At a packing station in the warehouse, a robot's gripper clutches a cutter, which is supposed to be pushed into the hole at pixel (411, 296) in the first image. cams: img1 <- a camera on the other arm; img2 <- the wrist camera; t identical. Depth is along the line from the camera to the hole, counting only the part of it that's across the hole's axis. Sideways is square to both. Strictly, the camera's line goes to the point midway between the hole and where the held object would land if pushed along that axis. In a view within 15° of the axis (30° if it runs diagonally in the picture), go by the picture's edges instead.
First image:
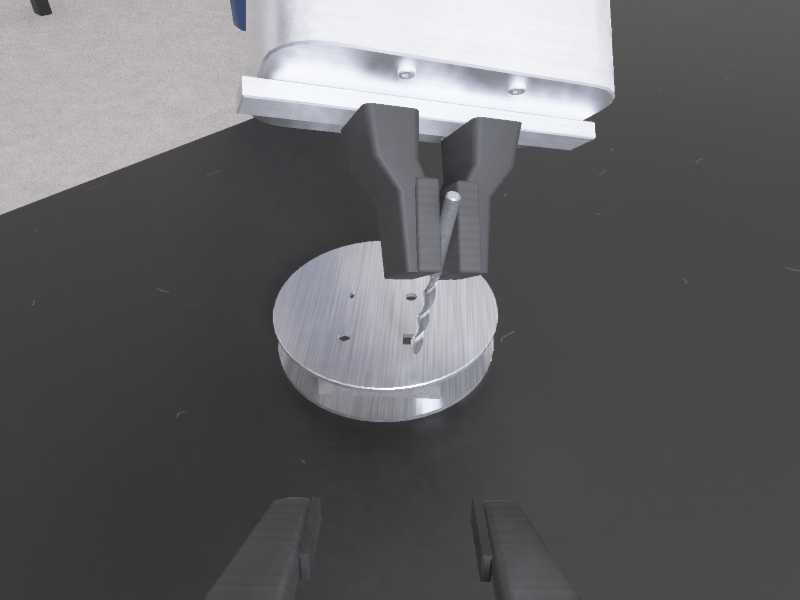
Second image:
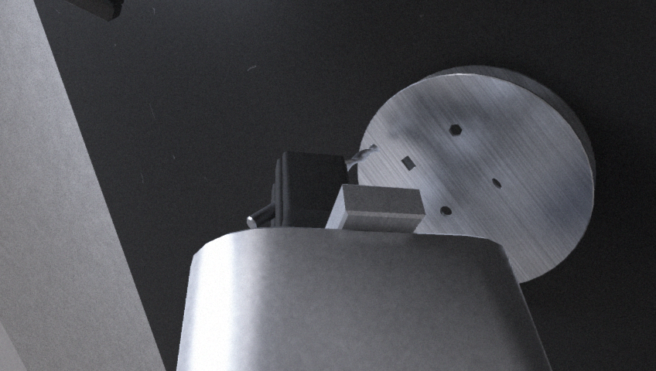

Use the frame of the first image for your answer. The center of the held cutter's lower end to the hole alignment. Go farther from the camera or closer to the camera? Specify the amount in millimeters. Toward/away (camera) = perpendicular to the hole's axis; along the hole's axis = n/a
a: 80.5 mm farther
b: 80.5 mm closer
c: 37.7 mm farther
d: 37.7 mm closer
c
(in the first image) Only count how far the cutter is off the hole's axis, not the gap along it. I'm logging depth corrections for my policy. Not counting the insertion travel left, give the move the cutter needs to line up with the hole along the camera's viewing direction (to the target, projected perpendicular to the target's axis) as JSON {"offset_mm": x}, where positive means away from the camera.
{"offset_mm": 37.7}
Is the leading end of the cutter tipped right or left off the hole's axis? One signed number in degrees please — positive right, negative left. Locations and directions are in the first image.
-8
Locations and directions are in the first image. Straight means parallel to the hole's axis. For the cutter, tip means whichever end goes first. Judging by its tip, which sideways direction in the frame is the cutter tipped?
Left
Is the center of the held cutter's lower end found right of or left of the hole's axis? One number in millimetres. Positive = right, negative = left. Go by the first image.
1.9
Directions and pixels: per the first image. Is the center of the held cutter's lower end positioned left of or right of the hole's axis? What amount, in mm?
Right, 1.9 mm
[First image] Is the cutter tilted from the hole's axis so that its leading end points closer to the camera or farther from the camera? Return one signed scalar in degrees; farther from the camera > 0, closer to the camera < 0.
3
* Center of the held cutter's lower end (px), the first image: [414, 349]
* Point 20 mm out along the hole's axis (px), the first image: [411, 256]
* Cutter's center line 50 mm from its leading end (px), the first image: [442, 237]
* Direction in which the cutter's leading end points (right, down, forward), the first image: [-0.14, 0.71, 0.68]
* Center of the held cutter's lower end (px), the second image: [376, 147]
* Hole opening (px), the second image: [445, 211]
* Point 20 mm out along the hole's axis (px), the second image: [428, 235]
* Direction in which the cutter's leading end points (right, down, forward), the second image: [0.65, -0.41, 0.65]
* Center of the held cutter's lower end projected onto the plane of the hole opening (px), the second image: [384, 142]
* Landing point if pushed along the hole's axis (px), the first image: [414, 364]
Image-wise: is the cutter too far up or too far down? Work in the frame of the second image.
Too far up
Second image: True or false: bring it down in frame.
True
